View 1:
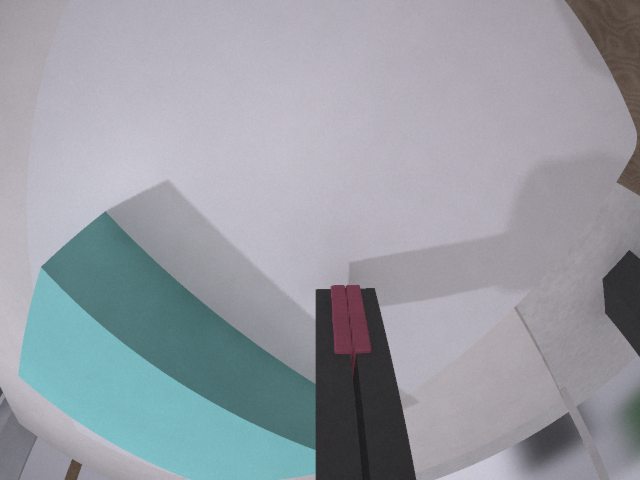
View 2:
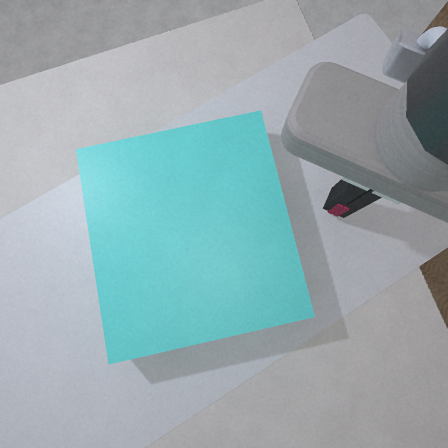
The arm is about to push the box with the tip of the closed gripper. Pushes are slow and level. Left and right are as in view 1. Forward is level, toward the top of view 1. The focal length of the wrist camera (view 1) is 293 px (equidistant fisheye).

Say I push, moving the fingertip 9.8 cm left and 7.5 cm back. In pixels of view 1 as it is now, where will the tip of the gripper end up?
(180, 388)

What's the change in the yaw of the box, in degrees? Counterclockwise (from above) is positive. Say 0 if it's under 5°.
0
